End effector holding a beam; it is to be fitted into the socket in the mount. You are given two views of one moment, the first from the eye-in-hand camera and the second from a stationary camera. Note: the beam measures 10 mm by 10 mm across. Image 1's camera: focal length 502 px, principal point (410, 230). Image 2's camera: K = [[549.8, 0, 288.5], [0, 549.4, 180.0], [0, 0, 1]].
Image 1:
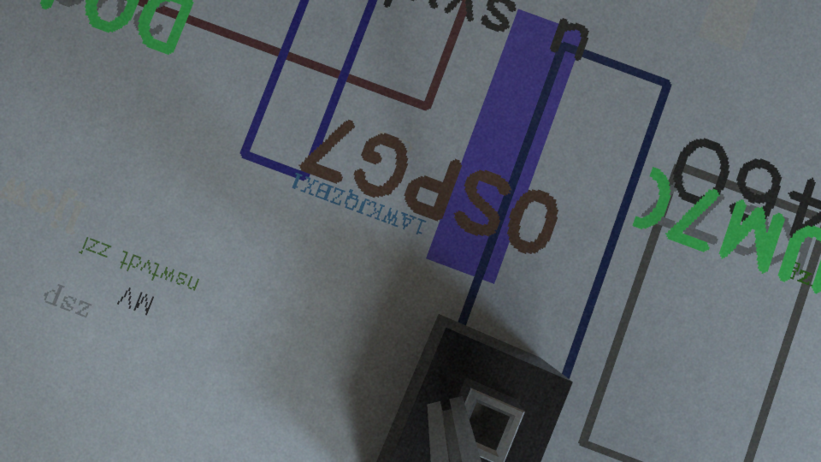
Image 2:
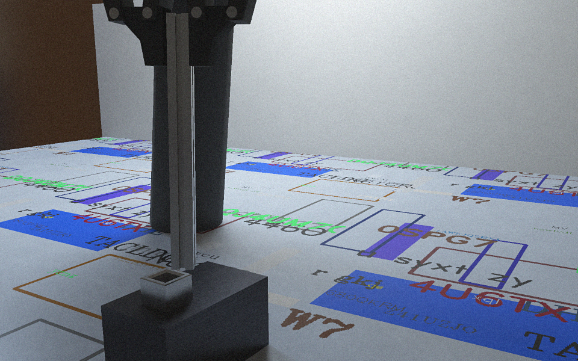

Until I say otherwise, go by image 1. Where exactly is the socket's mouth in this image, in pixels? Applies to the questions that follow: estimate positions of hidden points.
(486, 427)

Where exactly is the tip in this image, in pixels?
(449, 417)

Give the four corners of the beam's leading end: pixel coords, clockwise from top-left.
(427, 404), (462, 396), (470, 431), (435, 439)

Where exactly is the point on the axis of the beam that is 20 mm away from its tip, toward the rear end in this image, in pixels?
(454, 448)

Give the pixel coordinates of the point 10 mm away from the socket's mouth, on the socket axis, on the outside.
(492, 440)

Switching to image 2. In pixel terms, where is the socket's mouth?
(165, 275)

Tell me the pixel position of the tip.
(184, 266)

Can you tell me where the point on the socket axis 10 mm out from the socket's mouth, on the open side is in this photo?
(164, 255)

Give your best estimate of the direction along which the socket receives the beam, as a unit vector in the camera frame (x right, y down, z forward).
[0.01, 0.98, 0.20]

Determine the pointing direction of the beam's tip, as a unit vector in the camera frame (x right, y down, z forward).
[-0.02, 0.99, 0.16]

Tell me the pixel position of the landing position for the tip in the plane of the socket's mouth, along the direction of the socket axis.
(184, 281)

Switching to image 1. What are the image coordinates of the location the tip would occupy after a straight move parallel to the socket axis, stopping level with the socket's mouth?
(447, 409)

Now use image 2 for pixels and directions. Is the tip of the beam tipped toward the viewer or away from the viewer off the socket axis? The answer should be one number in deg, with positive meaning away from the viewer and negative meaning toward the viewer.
-1.7

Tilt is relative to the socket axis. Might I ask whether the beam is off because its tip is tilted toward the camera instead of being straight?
Yes

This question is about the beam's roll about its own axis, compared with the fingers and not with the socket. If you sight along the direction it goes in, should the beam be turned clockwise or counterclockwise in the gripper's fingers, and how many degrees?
Clockwise, 12.4 degrees

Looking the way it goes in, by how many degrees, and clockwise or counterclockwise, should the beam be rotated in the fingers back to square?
It should be rotated 12.4° clockwise back to square.

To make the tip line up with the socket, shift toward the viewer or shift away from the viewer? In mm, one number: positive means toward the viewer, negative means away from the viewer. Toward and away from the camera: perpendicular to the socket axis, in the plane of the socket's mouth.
-9.3

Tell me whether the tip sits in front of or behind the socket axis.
in front

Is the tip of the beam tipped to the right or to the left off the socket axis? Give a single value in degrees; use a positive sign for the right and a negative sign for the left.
-1.8

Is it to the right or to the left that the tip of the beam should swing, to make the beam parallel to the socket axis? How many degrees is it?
right, 1.8 degrees

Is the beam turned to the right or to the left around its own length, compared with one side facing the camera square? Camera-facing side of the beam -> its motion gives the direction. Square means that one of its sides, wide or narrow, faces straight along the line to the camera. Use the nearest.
left
